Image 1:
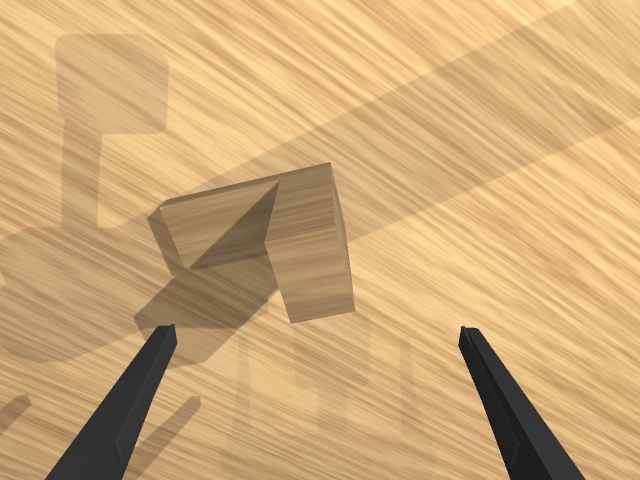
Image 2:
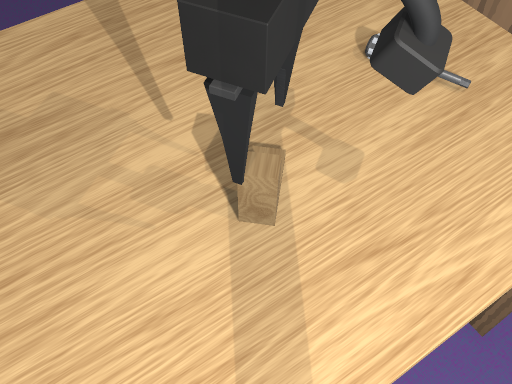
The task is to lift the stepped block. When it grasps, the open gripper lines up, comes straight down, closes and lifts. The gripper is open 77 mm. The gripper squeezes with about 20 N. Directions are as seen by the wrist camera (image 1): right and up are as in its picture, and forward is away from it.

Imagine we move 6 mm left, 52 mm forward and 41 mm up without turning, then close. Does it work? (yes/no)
yes

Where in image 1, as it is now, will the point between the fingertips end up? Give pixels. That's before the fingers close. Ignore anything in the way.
[301, 200]

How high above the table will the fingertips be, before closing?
41 mm
